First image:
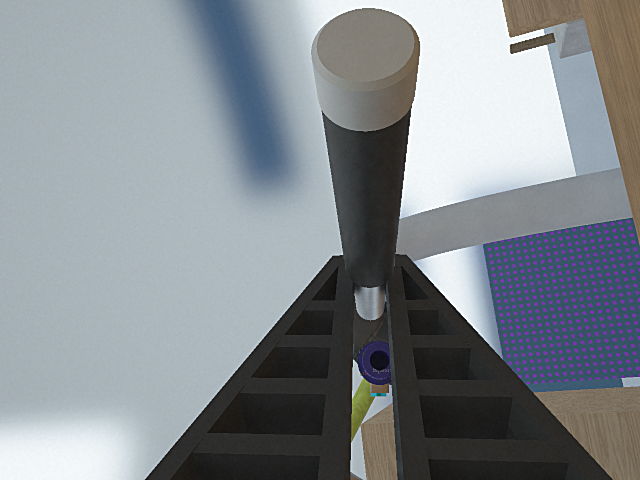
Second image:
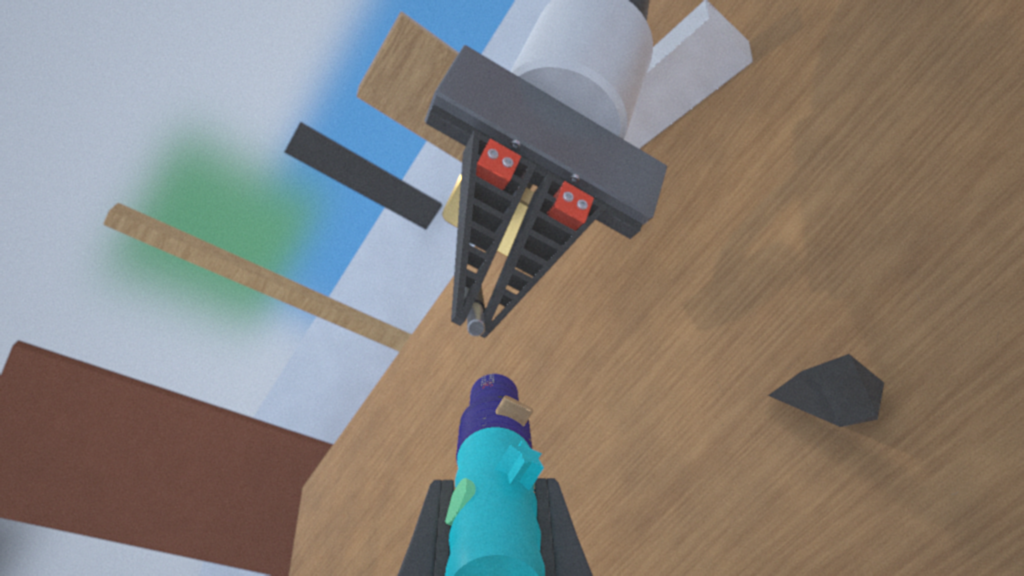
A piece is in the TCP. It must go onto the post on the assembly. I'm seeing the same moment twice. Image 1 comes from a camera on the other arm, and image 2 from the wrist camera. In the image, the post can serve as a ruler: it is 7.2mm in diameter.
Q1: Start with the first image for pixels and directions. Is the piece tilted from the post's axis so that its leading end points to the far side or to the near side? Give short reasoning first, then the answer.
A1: Leading end at [379, 360]
50 mm back along its center line: [378, 366]
If it were straight, that would be at [378, 378]
The difference has a component of 12.0 px to the far side
At about 2.15 px/mm, that's 12.0 / 2.15 = 5.6 mm
Its tail end leans asin(5.6 / 50) = 6° that way, so its leading end points to the near side
Answer: Near side
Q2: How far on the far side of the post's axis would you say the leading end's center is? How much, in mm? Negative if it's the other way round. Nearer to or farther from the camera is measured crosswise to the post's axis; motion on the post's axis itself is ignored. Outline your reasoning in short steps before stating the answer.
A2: The first image: leading end at [379, 360], post at [370, 307]
The second image: leading end at [494, 395], post at [476, 328]
Let g be the gap along the axis, d the offset away from the first image's camera, and s the offset to the right in the first image
s ≈ 3.2 mm
In the first image it looks 20.1 mm out along the axis: 0.27 g - 0.96 d + 0.04 s = 20.1
In the second image it looks 19.0 mm out along the axis: 0.27 g + 0.83 d + 0.48 s = 19.0
Solving: g = 69.0 mm, d = -1.4 mm
Answer: -1.4
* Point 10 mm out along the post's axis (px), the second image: [476, 335]
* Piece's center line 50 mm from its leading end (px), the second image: [495, 517]
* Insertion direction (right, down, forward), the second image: [-0.08, -0.20, 0.98]
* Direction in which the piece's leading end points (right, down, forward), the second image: [-0.03, -0.30, 0.95]
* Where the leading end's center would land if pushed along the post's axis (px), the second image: [485, 328]
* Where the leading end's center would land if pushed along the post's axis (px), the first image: [382, 313]
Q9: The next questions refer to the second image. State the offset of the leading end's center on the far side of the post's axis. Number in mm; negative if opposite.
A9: 0.4
